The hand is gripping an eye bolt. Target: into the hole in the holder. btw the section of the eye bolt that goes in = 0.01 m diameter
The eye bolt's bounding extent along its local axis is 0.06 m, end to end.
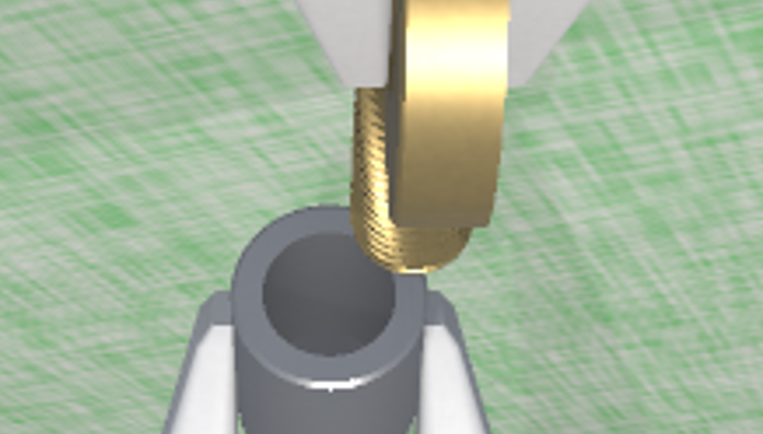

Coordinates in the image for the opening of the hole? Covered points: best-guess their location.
(329, 293)

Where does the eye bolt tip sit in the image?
(411, 219)

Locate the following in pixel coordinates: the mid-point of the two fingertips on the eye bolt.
(431, 44)

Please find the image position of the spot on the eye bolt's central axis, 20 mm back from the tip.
(423, 107)

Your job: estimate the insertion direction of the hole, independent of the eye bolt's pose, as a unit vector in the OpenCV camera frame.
[0.01, 0.36, 0.93]

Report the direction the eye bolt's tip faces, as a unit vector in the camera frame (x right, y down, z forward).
[0.01, 0.36, 0.93]

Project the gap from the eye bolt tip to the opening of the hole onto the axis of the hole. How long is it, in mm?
1.2 mm

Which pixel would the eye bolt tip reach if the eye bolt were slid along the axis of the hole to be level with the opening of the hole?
(411, 226)

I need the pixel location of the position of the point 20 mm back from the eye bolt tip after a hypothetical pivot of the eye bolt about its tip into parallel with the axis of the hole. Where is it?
(423, 107)

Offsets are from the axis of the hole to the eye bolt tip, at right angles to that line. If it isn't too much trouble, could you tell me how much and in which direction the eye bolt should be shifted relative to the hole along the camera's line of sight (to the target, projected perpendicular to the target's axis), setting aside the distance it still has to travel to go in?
6.2 mm toward the camera

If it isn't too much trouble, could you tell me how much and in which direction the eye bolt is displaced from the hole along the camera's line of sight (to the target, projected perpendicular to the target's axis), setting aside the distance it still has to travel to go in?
6.2 mm away from the camera

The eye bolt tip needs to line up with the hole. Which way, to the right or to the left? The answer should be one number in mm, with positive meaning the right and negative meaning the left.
-6.1
